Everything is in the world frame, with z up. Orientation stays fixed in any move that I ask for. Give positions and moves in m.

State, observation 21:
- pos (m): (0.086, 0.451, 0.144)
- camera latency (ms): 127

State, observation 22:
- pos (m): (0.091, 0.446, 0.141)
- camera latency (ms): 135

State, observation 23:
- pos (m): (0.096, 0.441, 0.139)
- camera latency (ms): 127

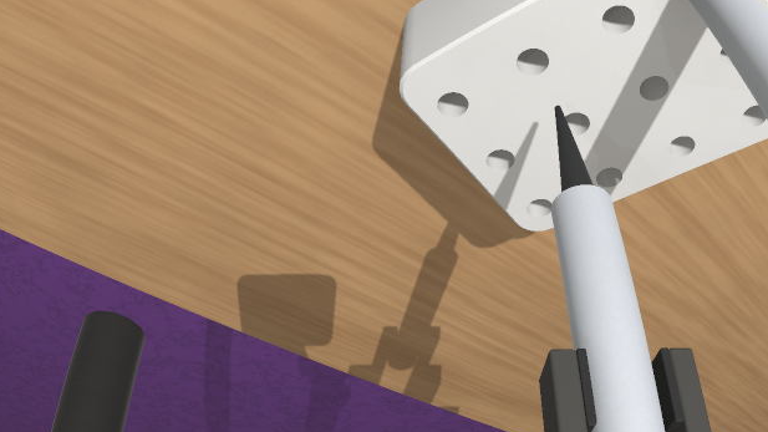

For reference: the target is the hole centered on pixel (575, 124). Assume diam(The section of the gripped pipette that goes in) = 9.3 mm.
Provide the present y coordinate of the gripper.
0.441 m
